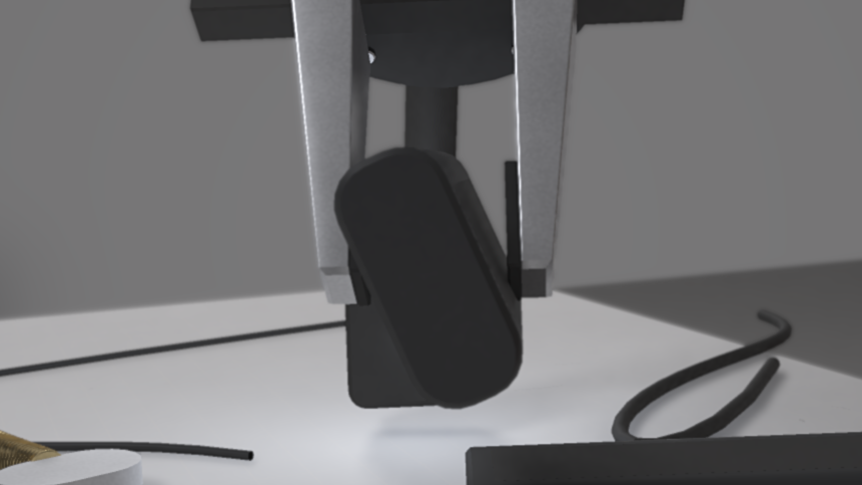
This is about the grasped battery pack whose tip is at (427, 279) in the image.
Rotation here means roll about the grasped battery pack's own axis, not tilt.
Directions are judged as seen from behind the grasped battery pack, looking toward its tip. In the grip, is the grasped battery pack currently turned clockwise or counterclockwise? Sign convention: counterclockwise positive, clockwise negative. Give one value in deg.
-23
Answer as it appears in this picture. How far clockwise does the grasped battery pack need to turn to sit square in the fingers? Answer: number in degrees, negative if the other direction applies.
23
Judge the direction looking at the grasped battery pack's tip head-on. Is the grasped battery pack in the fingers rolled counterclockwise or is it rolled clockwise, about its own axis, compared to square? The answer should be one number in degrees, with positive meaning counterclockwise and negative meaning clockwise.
23
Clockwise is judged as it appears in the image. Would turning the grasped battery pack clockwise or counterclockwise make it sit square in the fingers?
Clockwise
